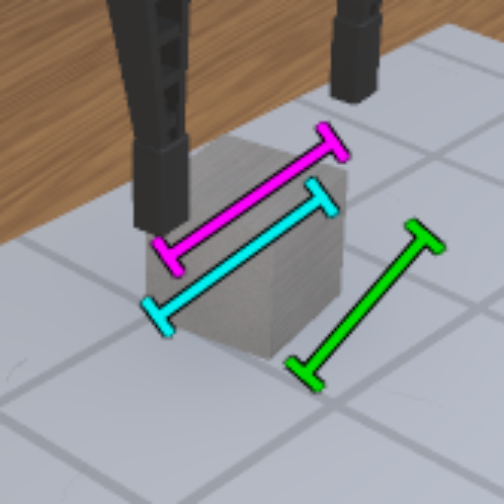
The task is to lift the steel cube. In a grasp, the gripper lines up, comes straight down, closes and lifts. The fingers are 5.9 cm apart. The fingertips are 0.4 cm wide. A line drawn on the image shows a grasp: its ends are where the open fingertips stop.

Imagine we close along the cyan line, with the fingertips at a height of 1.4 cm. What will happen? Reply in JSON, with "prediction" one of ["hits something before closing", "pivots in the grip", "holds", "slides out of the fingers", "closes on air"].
{"prediction": "holds"}
